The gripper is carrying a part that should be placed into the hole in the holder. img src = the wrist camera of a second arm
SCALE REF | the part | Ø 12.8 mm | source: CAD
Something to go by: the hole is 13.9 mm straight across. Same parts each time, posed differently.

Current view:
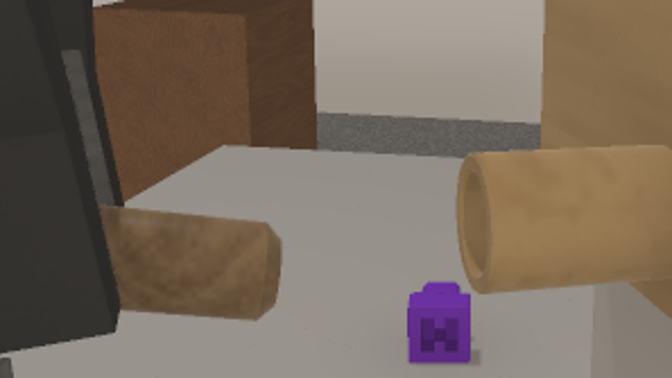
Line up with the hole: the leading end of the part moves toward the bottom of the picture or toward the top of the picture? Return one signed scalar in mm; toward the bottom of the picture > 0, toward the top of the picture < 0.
-4.6
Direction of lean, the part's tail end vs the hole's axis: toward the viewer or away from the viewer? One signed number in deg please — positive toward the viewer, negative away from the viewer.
0
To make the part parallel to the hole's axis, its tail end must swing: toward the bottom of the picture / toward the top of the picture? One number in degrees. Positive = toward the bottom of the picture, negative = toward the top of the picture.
+10
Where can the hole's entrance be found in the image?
(472, 223)

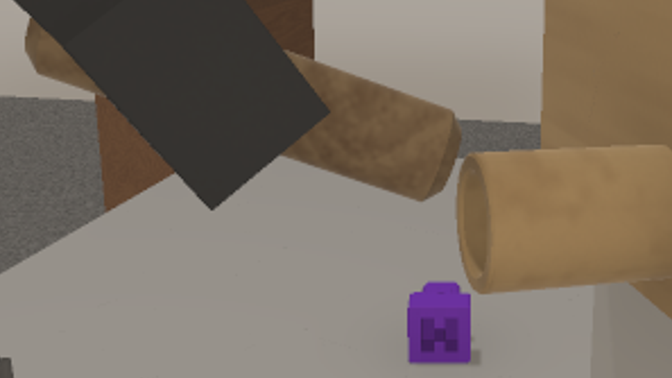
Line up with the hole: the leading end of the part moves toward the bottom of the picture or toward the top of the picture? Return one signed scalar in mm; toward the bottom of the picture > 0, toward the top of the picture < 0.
+8.5
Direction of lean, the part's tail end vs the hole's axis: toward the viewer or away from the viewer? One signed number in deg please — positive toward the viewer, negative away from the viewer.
-4
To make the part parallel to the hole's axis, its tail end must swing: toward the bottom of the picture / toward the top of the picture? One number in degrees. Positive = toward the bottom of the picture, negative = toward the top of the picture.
+22
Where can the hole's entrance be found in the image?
(472, 223)

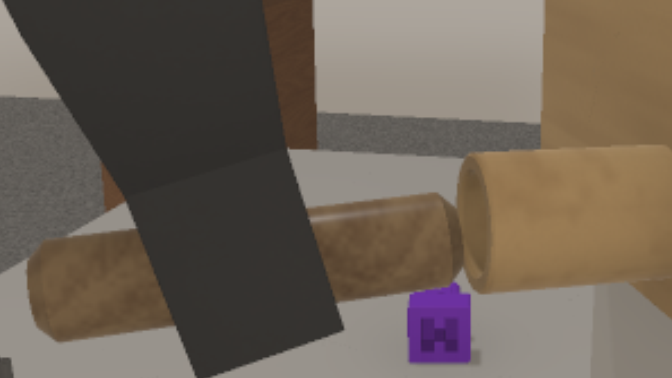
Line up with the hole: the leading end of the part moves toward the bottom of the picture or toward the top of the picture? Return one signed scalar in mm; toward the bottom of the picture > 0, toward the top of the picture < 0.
-1.7
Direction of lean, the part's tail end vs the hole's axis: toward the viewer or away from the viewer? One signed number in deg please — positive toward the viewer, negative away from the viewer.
-3
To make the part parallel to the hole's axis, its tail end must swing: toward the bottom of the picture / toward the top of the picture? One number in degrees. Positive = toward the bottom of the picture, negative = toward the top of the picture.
-4
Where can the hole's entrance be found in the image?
(472, 223)

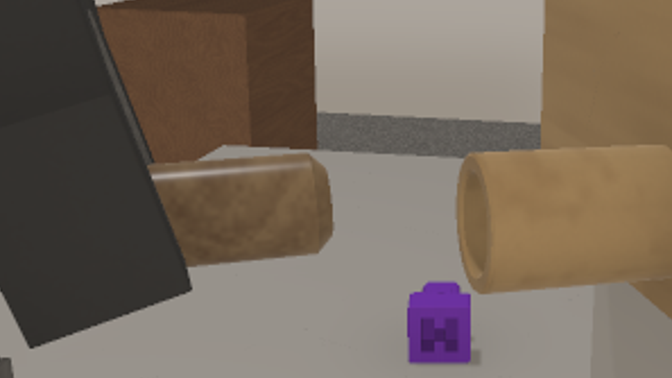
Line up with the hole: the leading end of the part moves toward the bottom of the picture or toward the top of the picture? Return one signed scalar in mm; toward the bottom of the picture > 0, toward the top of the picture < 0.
+4.0
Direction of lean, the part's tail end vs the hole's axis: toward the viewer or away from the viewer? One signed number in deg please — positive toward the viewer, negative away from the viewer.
-2
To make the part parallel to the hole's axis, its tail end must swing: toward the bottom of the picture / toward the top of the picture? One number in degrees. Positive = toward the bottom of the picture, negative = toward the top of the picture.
-2
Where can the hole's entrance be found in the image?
(472, 223)

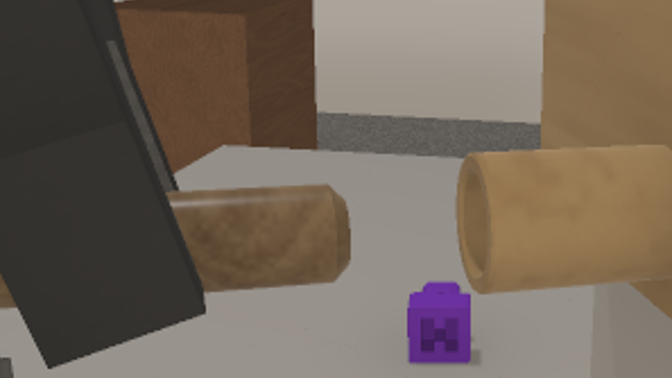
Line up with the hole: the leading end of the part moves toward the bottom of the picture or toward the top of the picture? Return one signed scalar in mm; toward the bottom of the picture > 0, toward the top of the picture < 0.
0.0
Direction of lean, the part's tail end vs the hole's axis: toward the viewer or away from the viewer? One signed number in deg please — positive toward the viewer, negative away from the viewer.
0
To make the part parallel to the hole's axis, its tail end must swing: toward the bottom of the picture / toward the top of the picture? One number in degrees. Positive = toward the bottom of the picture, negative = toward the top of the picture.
0
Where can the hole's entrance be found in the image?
(472, 223)

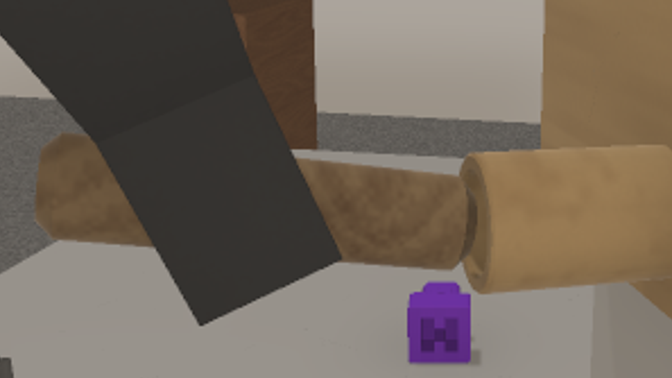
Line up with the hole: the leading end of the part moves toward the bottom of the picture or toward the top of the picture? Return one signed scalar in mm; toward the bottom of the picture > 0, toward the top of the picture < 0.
0.0
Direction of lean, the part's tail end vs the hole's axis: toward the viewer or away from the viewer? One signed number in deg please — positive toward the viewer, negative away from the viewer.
+2
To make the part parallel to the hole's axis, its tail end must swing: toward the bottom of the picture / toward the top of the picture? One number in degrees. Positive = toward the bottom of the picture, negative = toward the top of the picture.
+9
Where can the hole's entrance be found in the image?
(472, 223)

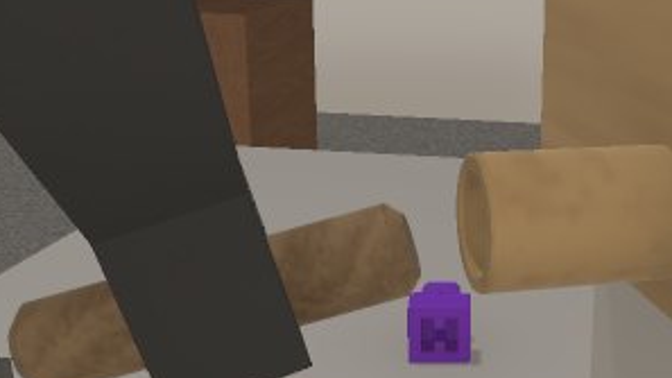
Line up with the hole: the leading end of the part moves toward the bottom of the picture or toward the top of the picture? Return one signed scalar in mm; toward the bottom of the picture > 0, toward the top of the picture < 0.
-2.3
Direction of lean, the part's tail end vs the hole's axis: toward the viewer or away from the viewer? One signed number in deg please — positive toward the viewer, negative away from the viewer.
-17
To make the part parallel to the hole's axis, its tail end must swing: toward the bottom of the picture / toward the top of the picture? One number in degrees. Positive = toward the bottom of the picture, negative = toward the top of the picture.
-12
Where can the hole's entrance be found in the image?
(472, 223)

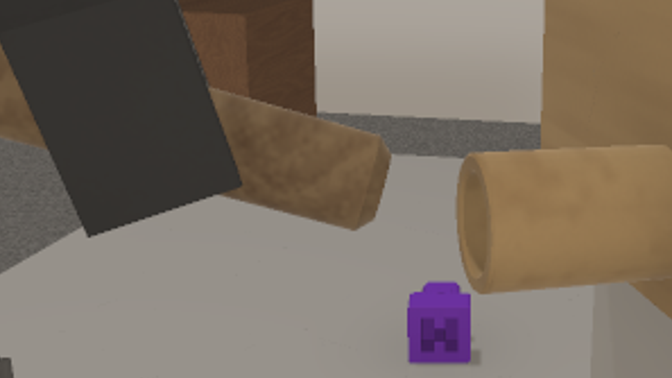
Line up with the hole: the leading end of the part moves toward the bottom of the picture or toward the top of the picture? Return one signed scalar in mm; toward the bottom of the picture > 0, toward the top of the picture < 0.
+5.5
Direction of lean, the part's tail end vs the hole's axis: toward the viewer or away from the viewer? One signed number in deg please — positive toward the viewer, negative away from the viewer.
-7
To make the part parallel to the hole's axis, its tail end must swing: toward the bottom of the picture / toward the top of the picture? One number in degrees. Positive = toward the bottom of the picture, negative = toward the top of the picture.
+19
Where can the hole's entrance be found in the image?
(472, 223)
